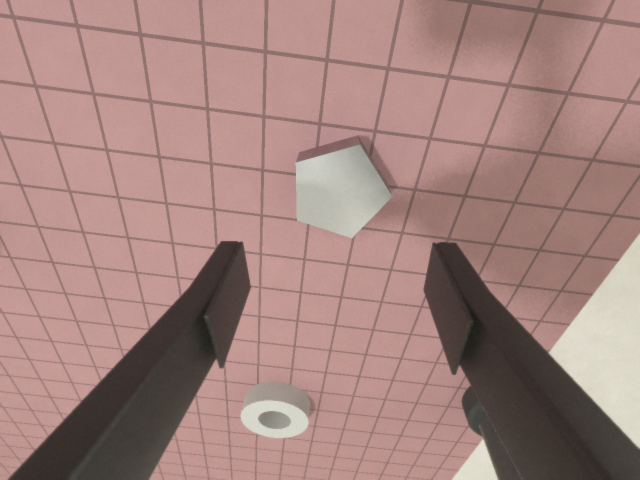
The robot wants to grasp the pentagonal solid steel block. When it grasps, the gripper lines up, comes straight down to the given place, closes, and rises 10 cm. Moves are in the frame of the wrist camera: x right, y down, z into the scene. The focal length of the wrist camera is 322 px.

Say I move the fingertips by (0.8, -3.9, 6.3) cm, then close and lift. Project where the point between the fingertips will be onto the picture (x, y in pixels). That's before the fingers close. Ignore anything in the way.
(344, 190)

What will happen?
It's held firmly, and lifts cleanly.

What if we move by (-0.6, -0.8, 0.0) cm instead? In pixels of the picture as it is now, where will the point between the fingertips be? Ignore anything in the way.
(321, 246)

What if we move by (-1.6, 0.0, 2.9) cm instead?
(300, 261)

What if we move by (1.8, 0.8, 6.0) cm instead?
(361, 271)

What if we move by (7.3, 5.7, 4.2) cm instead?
(473, 369)

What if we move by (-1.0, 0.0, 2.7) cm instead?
(311, 261)

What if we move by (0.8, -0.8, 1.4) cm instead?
(352, 243)

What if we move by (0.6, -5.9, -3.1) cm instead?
(361, 73)

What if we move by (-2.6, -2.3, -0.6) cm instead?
(266, 206)
